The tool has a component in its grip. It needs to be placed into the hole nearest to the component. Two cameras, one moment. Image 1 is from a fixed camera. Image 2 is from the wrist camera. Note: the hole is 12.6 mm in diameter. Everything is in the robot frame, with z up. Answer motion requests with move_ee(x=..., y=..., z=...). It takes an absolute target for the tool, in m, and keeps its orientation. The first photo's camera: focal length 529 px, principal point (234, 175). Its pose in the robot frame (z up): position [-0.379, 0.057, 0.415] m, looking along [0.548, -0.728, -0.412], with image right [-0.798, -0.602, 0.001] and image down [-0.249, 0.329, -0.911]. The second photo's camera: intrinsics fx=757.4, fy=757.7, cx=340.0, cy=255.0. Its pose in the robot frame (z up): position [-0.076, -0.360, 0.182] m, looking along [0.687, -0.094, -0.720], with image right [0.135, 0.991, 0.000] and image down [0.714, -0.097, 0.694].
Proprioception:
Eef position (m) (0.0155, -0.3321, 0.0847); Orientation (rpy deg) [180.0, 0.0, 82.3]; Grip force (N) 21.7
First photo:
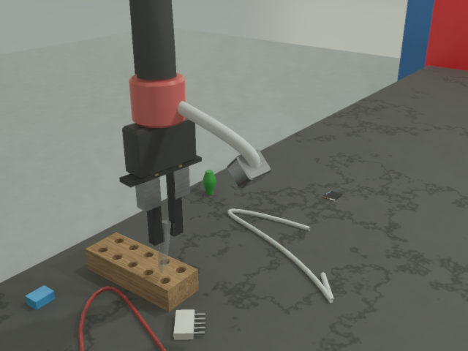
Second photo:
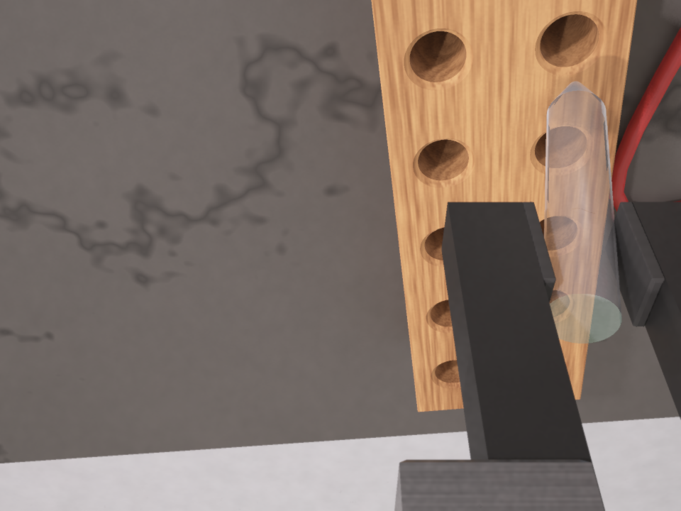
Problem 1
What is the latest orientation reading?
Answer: [180.0, 0.0, 82.3]

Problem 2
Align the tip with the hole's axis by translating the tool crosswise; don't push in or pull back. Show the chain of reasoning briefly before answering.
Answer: Now at (0.0155, -0.3321, 0.0847)
Move by (-0.0054, 0.0005, 0.0000)
x: 0.0155 - 0.0054 = 0.0101
y: -0.3321 + 0.0005 = -0.3316
z: 0.0847 + 0.0000 = 0.0847
Answer: move_ee(x=0.0101, y=-0.3316, z=0.0847)

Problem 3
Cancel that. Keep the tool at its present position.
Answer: move_ee(x=0.0155, y=-0.3321, z=0.0847)
